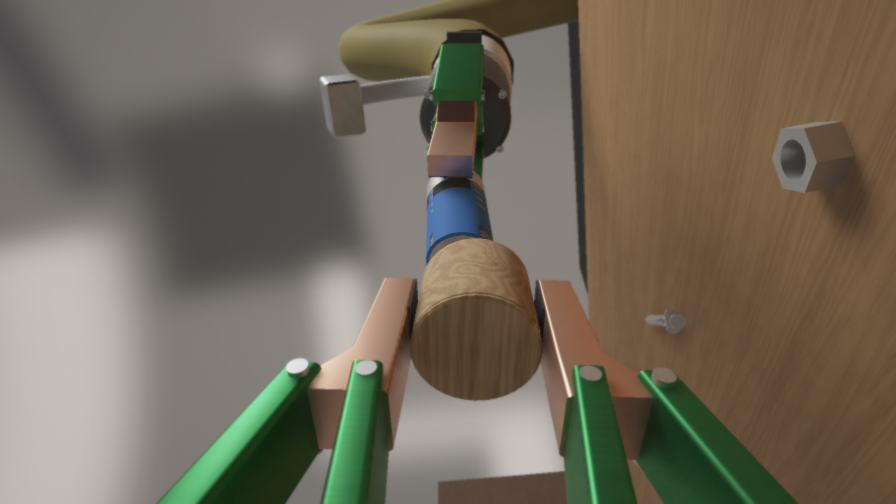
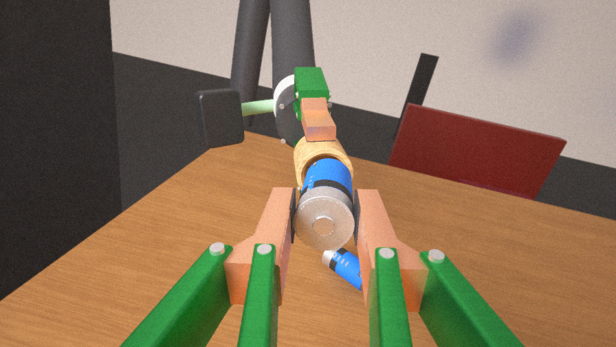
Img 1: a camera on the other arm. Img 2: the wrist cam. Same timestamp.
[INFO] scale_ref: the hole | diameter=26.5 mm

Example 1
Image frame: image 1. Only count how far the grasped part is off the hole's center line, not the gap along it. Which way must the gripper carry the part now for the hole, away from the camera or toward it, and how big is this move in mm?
Away from the camera, 0.7 mm.
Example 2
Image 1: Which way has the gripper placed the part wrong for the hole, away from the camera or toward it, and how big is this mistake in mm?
Toward the camera, 0.7 mm.
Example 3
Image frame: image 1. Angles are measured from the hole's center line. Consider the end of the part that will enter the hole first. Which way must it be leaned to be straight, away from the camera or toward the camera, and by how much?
Toward the camera, 12°
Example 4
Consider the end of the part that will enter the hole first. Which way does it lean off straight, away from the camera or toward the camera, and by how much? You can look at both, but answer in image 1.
Away from the camera, 12°
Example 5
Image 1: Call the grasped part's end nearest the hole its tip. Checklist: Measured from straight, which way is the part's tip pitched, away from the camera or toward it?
The tip is pitched 12° away from the camera.
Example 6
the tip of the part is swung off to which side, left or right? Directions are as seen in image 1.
right
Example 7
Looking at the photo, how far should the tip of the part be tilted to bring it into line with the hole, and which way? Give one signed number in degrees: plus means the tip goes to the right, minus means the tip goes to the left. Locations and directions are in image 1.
-5°
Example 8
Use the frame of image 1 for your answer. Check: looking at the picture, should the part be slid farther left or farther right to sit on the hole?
Farther right
